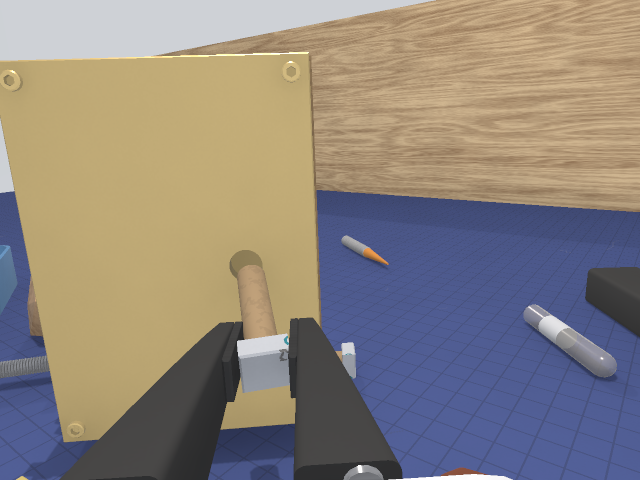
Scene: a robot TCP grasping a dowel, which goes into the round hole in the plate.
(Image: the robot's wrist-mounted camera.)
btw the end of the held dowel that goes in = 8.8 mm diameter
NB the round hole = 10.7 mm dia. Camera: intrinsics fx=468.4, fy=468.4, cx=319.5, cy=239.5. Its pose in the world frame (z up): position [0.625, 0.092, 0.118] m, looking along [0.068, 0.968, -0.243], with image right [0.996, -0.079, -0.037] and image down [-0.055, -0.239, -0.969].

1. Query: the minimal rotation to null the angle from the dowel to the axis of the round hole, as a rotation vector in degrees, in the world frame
[-16, 0, -7]
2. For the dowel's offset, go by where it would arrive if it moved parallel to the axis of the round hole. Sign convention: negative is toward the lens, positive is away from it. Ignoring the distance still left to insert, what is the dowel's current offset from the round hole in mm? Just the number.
1.2
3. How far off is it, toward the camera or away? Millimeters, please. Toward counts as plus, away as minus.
-1.2 mm
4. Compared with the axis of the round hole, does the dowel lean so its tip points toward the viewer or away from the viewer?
toward
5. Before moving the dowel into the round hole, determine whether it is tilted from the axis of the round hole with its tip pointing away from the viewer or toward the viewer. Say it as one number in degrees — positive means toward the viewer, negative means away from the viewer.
13.8
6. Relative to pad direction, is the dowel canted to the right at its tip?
no
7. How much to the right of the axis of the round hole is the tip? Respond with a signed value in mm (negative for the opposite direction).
2.1
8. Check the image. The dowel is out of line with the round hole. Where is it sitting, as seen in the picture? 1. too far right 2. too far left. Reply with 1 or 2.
1
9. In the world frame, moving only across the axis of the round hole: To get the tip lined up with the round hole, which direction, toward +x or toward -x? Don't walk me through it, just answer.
-x
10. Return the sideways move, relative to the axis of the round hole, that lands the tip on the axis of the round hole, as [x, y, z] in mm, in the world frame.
[-1.7, 0.0, 1.7]
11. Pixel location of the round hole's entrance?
[246, 265]
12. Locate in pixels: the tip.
[250, 274]
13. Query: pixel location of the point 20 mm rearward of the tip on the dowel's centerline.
[257, 314]
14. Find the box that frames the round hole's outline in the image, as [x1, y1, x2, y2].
[229, 249, 262, 281]
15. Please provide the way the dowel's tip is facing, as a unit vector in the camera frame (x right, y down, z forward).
[-0.21, -0.49, 0.84]
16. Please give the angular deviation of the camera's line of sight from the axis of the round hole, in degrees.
17.5
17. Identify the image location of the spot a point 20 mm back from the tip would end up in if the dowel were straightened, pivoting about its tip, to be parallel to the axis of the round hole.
[246, 297]
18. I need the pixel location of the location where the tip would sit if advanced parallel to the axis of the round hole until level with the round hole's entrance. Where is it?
[251, 270]
